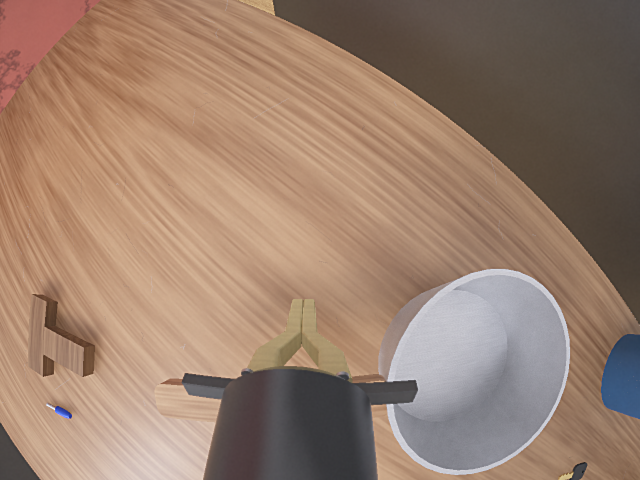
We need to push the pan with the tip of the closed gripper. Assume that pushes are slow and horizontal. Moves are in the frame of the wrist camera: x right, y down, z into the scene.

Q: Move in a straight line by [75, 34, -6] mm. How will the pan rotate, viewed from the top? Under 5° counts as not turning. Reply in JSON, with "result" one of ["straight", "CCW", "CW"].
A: {"result": "straight"}

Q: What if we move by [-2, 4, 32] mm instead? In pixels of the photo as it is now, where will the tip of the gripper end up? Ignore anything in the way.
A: [303, 303]

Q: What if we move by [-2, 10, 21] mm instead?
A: [302, 317]

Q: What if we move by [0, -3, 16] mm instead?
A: [305, 297]

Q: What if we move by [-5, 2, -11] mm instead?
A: [292, 317]
